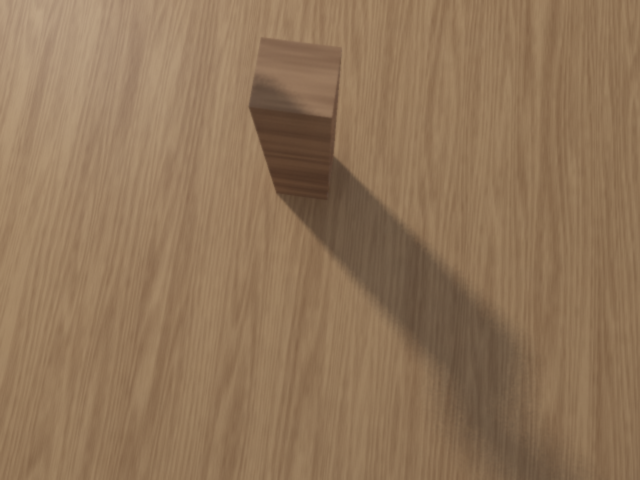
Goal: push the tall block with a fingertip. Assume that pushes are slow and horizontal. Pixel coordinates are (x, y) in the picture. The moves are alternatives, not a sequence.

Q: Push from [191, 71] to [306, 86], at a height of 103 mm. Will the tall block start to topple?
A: Yes

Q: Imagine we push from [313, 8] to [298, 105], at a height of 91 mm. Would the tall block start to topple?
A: Yes.
